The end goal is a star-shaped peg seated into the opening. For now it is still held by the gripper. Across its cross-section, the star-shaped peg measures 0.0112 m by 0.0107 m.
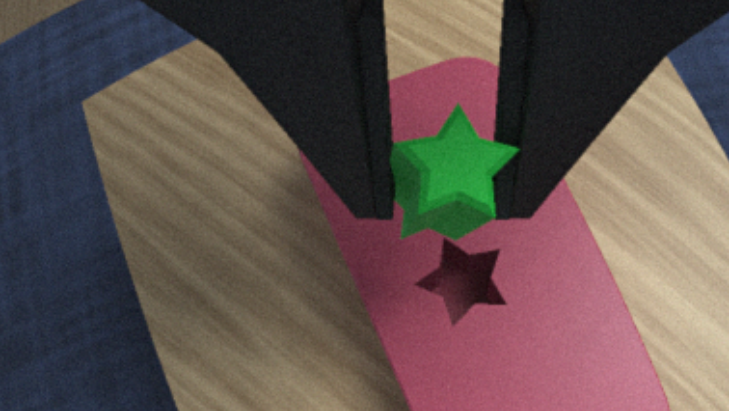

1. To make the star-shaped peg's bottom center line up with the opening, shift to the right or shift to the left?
right
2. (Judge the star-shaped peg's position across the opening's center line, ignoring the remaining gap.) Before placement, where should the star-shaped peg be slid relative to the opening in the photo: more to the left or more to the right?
It should be slid more to the right.
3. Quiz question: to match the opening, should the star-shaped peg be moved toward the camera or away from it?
Toward it
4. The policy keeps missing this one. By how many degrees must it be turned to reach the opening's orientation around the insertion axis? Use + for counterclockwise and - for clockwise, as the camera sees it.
23°
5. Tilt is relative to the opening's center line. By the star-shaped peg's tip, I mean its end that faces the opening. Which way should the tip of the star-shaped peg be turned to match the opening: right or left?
Right
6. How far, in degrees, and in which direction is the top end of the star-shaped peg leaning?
7° to the right
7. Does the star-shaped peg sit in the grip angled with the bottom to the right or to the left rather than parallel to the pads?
left
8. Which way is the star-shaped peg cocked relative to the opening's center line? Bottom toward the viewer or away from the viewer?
away
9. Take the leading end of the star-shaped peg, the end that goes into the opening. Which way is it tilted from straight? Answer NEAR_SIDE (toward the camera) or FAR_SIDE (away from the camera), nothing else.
FAR_SIDE
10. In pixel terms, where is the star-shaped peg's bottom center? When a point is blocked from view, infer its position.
(428, 203)
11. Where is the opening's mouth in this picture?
(463, 279)
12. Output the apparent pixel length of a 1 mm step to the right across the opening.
6.8
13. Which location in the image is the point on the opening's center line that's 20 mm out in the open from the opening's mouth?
(468, 234)
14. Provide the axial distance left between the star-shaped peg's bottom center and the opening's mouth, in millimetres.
15.7 mm
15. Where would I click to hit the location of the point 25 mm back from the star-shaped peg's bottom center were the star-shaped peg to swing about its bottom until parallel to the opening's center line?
(422, 102)
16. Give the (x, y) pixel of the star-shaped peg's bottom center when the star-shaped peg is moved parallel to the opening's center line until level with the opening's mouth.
(430, 243)
